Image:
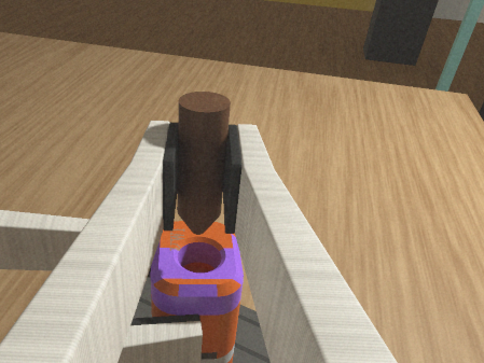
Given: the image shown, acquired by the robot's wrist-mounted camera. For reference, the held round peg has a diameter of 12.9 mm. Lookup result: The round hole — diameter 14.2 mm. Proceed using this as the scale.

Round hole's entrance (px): (199, 253)
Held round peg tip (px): (198, 230)
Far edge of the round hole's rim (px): (200, 239)
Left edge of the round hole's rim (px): (177, 252)
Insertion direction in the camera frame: [-0.04, 0.84, 0.54]
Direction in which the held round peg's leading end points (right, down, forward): [-0.04, 0.84, 0.54]
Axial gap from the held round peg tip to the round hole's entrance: 11.9 mm
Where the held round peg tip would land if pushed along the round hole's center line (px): (196, 259)
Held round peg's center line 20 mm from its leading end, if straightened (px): (200, 174)
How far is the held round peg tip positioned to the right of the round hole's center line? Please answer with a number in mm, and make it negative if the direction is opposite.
-0.8
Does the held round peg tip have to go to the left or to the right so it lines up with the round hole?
Right
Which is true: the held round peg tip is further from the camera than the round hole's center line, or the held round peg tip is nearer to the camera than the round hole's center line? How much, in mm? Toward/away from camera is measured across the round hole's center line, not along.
2.4 mm nearer
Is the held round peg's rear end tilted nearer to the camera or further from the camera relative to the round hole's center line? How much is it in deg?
0 degrees
